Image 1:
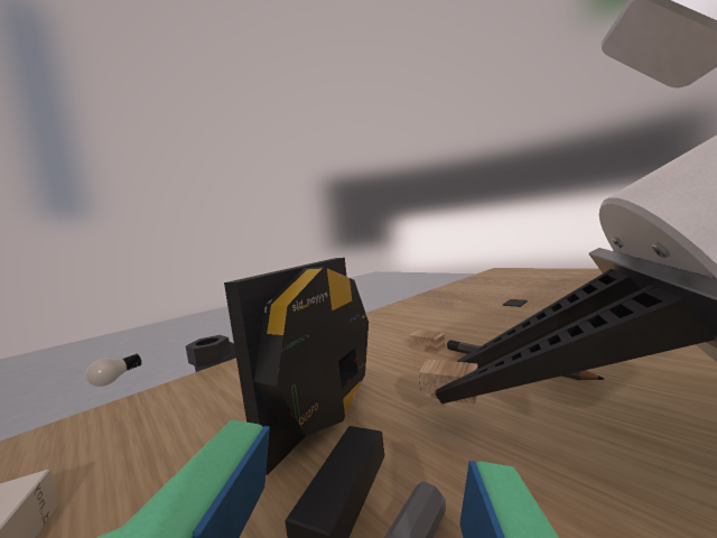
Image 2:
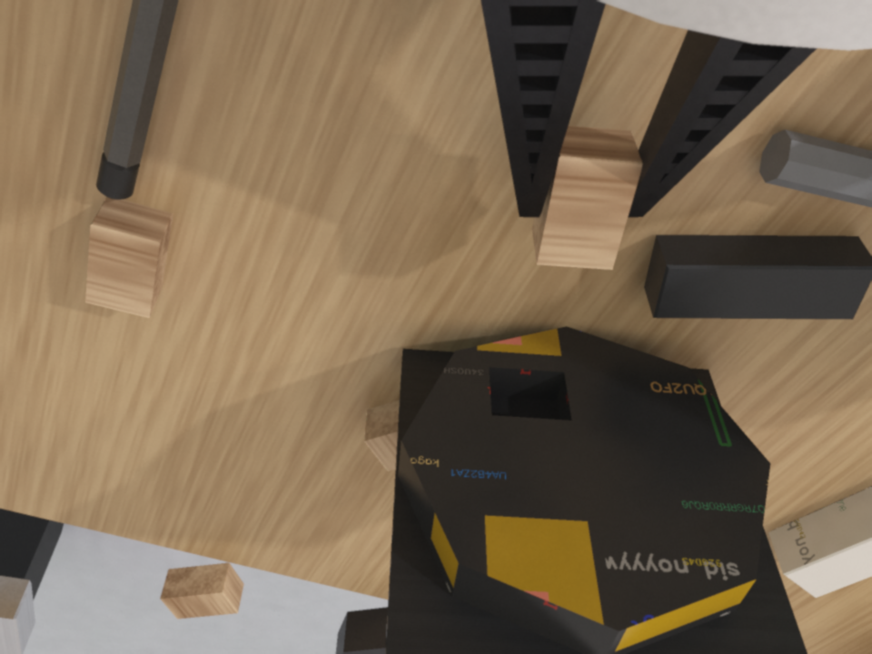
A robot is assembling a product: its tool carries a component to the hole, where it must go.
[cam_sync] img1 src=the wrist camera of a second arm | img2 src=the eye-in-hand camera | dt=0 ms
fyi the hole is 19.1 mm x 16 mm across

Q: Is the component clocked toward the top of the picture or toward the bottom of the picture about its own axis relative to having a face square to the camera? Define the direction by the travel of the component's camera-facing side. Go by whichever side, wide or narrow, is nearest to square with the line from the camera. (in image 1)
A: Down
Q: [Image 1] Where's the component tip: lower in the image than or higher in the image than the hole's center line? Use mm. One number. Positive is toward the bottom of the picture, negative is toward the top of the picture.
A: -0.3
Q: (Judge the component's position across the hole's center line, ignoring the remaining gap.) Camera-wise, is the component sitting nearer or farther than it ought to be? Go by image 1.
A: nearer
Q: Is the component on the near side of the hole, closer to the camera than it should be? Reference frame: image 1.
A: Yes
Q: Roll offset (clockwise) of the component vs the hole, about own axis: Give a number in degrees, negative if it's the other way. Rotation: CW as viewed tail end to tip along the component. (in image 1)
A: 0
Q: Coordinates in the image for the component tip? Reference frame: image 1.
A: [423, 376]
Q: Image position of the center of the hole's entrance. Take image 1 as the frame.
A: [348, 367]
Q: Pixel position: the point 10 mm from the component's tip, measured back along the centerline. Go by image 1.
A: [444, 379]
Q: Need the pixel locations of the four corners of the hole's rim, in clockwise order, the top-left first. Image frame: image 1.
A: [338, 361], [355, 347], [358, 373], [341, 389]
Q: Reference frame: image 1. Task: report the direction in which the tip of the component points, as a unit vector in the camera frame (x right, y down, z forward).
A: [-0.88, 0.04, 0.47]
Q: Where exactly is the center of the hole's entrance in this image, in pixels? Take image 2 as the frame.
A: [529, 393]
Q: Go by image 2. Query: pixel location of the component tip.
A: [570, 249]
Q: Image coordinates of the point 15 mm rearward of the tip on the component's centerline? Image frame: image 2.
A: [585, 187]
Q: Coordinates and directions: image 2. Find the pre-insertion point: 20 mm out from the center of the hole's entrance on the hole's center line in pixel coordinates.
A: [543, 333]
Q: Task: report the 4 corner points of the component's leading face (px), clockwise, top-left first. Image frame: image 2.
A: [531, 229], [603, 235], [612, 270], [536, 265]
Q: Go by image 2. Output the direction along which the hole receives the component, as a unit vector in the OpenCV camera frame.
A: [-0.09, 0.74, 0.67]
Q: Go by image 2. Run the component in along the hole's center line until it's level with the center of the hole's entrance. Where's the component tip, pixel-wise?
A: [534, 396]
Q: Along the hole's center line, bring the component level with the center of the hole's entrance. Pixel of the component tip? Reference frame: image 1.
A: [347, 366]
